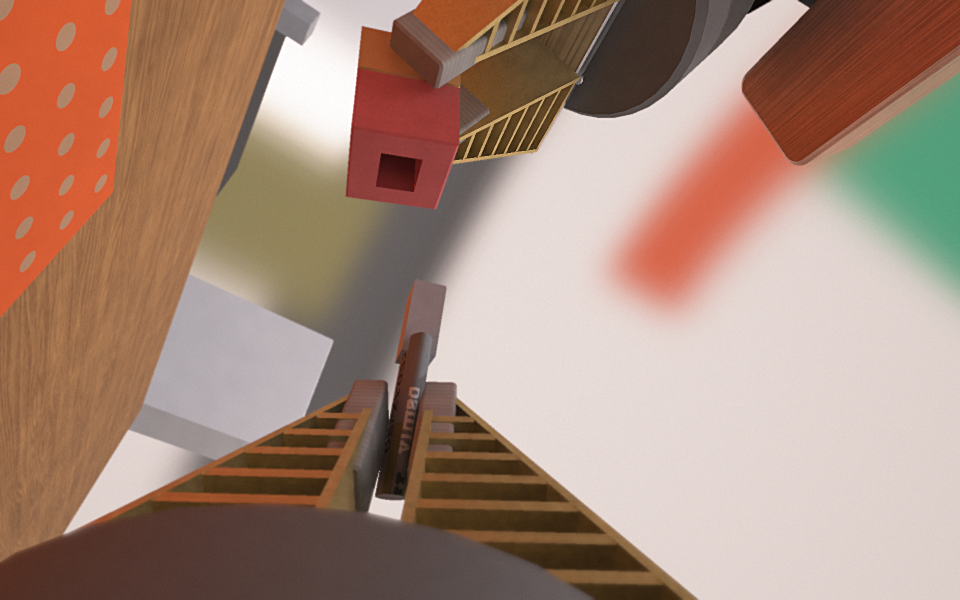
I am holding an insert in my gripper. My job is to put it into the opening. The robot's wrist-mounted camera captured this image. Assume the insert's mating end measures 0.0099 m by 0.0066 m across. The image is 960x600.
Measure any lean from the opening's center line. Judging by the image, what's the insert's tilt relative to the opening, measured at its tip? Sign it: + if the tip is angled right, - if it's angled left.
7°

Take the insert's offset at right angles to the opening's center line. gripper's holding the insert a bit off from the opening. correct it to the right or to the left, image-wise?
to the left

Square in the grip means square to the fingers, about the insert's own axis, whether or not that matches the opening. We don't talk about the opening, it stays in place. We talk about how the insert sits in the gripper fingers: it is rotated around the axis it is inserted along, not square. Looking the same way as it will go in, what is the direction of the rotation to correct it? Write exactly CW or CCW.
CCW

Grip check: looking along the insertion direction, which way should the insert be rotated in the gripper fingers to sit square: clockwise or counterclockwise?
Counterclockwise

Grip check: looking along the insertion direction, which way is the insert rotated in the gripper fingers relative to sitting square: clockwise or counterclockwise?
Clockwise

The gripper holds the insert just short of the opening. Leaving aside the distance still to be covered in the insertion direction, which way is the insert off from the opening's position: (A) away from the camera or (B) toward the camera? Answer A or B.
A

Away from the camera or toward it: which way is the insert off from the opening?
away
